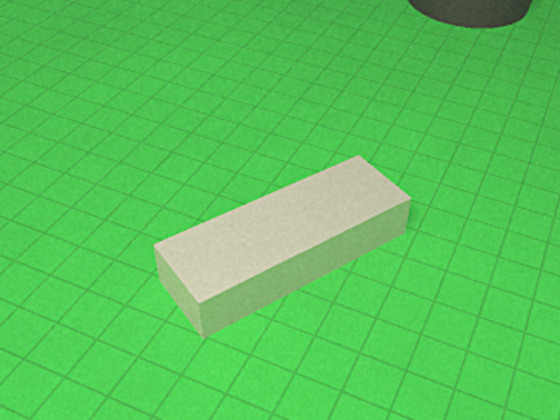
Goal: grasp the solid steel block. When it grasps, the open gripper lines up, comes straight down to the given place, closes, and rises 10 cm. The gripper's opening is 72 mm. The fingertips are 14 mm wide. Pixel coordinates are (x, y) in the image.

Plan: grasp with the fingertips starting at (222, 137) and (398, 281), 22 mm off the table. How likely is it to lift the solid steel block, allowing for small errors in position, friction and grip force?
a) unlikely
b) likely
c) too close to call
a
